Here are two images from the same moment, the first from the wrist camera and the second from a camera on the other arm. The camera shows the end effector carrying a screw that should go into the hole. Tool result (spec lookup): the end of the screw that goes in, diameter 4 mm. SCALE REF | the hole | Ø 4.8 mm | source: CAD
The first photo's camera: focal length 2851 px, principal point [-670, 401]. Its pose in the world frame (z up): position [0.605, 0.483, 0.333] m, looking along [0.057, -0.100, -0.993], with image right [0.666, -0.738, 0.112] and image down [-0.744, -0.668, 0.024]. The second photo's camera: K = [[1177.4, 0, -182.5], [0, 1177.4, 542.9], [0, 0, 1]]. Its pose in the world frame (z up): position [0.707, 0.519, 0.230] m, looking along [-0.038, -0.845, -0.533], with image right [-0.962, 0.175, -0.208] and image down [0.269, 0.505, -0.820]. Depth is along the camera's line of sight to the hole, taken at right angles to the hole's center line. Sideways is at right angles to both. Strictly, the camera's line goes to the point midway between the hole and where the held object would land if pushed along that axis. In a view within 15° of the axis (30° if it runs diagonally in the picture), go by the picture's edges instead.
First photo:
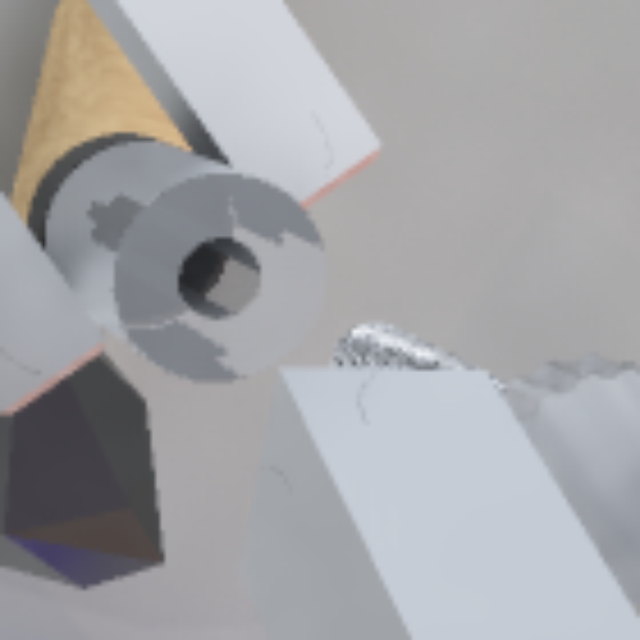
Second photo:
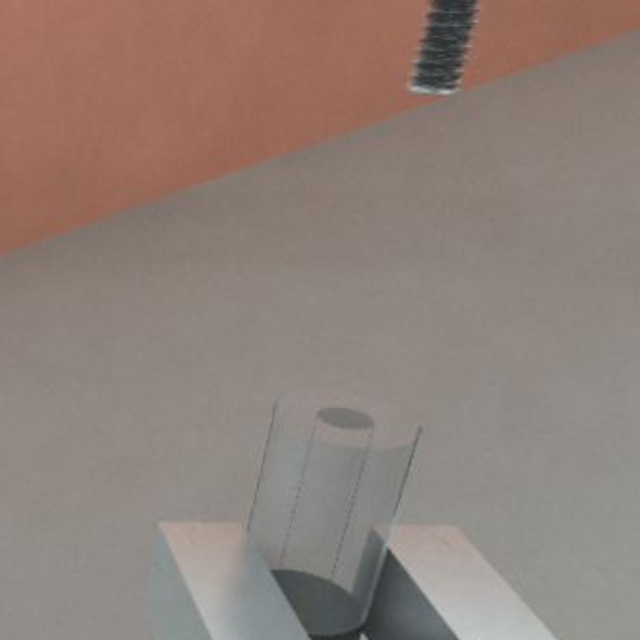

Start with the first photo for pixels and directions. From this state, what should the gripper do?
It's lined up and straight, so guide it straight in.
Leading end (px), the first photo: [371, 361]
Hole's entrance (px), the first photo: [219, 278]
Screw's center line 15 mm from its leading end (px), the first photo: [481, 419]
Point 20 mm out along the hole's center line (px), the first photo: [323, 334]
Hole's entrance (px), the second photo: [346, 418]
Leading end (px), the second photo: [431, 90]
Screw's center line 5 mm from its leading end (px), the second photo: [450, 20]
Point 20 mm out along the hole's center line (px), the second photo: [405, 191]
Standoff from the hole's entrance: 27.7 mm
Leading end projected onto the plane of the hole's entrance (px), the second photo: [346, 418]
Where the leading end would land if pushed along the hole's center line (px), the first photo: [219, 279]
